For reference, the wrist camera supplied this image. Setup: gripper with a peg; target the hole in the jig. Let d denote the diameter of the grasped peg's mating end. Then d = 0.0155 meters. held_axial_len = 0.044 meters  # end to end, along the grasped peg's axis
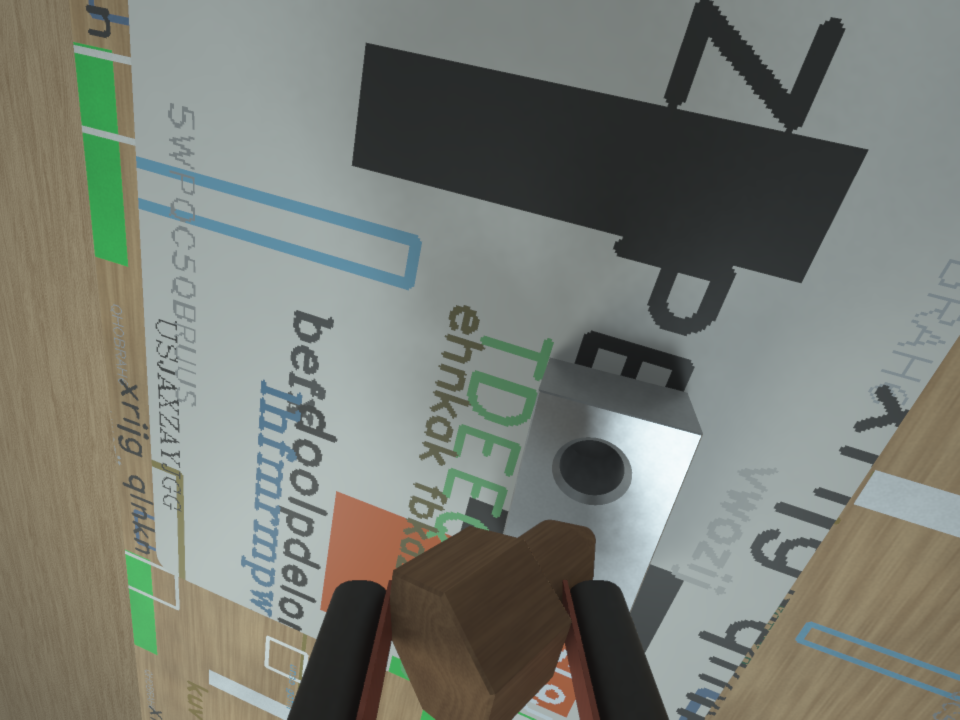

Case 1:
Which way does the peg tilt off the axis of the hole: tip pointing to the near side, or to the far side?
far side
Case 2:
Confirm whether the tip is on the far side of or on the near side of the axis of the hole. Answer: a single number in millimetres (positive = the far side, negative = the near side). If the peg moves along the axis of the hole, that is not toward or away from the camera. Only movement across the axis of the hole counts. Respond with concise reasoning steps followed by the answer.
Tip at [587, 536], hole at [591, 472]
Gap along the axis ≈ 16.3 mm
Pushed straight in, it lands at [590, 492]
Its miss has a component of 20.5 px to the far side
Scale that way ≈ 3.41 px/mm
Offset = 20.5 / 3.41 = 6.0 mm
Answer: +6.0
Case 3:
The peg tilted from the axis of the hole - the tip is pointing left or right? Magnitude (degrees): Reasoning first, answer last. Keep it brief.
Tip at [587, 536]
30 mm back along its center line: [491, 610]
If it were straight, that would be at [578, 661]
The difference has a component of 93.1 px left
At about 5.96 px/mm, that's 93.1 / 5.96 = 15.6 mm
Its tail end leans asin(15.6 / 30) = 31° that way, so its tip points right
Answer: right, 31 degrees
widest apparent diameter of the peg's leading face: 22 px
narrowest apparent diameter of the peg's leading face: 14 px
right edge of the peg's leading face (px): [595, 540]
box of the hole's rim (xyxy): [559, 443, 624, 499]
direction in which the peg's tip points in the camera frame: [0.72, -0.18, 0.67]
